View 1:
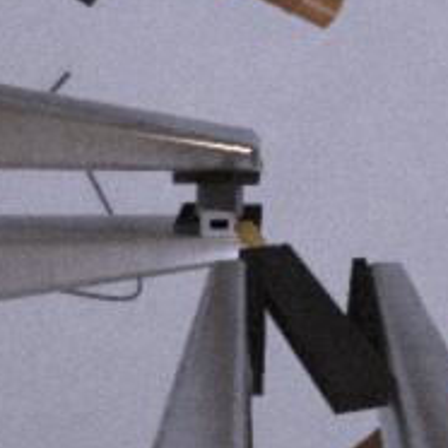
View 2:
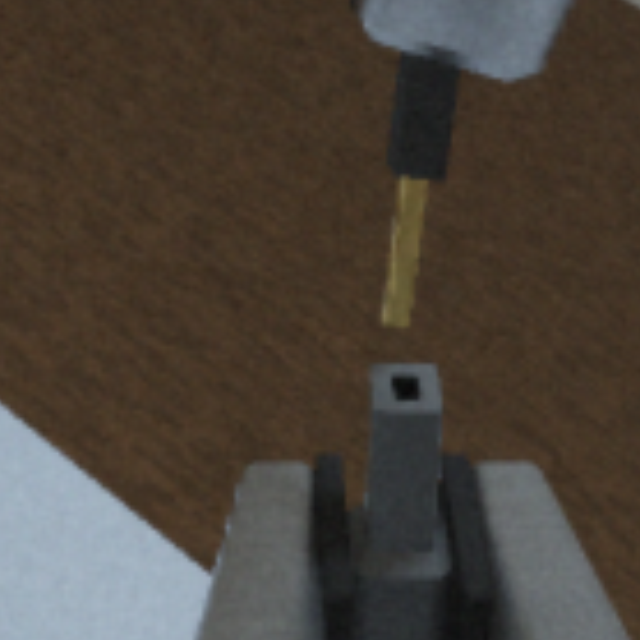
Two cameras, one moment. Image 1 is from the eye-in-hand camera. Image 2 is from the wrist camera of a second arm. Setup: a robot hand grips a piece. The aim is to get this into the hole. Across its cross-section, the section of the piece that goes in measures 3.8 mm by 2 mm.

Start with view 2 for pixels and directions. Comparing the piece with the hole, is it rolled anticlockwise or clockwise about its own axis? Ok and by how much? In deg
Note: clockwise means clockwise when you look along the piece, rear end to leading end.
Hard to tell from this view: somewhere between 11° clockwise and 19° anticlockwise. I'd look again from closer, or from another side.
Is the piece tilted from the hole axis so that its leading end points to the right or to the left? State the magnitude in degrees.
Left, 4°
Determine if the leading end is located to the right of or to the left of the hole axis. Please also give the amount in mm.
Left, 1.2 mm
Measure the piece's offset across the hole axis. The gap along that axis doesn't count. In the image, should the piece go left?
No
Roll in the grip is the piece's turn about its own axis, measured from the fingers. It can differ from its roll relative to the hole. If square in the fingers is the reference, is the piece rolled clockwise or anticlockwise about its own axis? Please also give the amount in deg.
Unclear from this view: somewhere between 11° clockwise and 19° anticlockwise. A closer look or another angle would help.
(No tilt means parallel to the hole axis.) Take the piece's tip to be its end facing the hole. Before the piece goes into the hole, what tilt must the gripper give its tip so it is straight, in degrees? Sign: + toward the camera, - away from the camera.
-17°
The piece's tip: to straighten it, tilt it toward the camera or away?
Away, by 17°.
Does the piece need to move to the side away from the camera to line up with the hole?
No
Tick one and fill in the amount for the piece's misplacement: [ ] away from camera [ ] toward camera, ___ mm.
Away from camera, 4.6 mm
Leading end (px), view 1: x=242, y=226
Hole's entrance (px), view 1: x=219, y=224
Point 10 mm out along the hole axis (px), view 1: x=218, y=241
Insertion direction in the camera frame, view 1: [0.01, -0.27, 0.96]
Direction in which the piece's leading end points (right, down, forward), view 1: [-0.28, -0.36, 0.89]
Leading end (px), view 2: x=395, y=322
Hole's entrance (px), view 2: x=406, y=387
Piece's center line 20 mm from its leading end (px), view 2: x=426, y=84
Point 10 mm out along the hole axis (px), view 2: x=411, y=279
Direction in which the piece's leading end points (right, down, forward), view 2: [-0.11, 0.98, 0.16]
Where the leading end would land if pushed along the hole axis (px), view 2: x=393, y=358
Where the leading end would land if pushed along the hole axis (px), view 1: x=242, y=220
